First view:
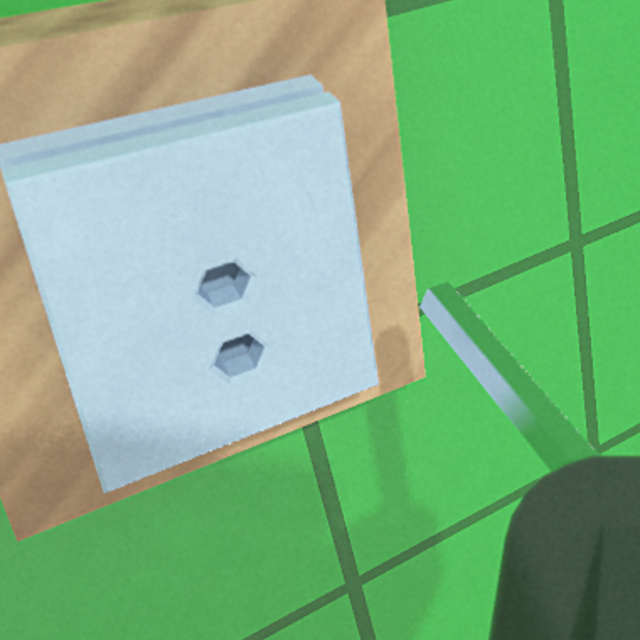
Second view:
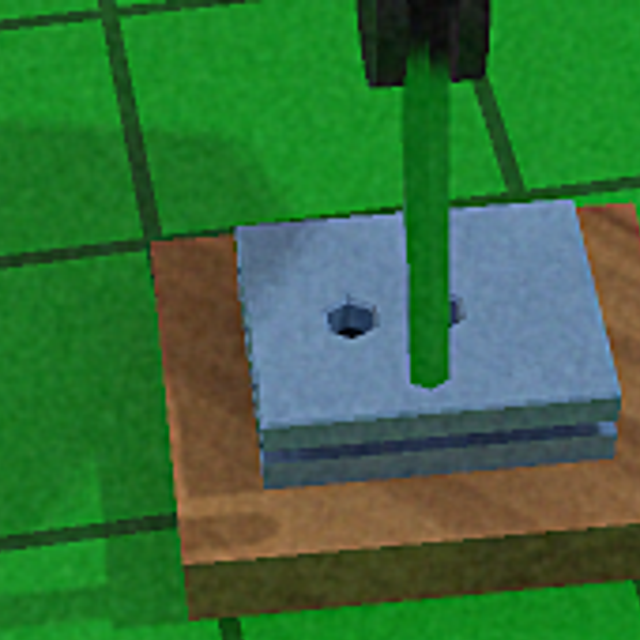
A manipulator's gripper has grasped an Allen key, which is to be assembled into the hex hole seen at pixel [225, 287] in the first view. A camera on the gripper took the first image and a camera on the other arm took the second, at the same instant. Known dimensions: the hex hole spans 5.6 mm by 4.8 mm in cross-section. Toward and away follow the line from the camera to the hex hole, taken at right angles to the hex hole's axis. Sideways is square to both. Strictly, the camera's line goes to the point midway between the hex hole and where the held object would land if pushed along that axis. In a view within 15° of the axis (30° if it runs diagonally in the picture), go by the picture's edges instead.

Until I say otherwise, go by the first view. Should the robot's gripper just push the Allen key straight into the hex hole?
No. Move the Allen key 16.8 mm left and 10.8 mm toward the camera. Then guide it straight in.
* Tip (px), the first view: (438, 298)
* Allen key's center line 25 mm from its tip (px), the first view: (554, 437)
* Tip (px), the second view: (428, 375)
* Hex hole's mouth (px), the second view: (437, 309)
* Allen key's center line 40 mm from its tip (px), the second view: (424, 7)
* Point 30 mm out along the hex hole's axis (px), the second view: (445, 62)
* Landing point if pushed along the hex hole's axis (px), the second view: (426, 445)
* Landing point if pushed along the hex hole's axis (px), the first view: (403, 259)
